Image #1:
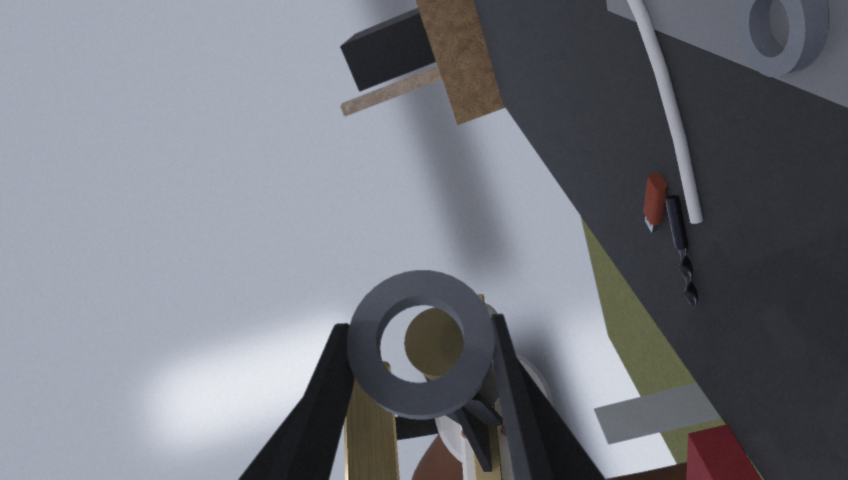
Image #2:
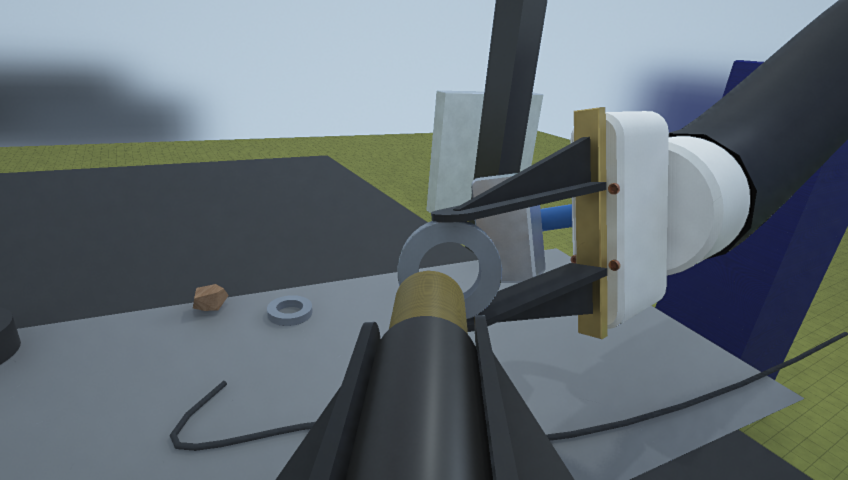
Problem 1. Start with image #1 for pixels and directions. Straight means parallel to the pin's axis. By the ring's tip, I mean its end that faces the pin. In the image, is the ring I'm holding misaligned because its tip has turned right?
No

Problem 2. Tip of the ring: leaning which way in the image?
Left

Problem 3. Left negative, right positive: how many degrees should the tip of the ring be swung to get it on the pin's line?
9°

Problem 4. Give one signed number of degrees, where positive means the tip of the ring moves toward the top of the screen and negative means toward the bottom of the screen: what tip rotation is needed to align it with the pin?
2

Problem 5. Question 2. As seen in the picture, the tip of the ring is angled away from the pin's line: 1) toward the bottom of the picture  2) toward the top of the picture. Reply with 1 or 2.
1

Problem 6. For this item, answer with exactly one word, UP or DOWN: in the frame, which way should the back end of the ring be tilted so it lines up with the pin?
DOWN

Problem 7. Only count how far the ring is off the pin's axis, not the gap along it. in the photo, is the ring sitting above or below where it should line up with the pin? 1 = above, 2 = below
2
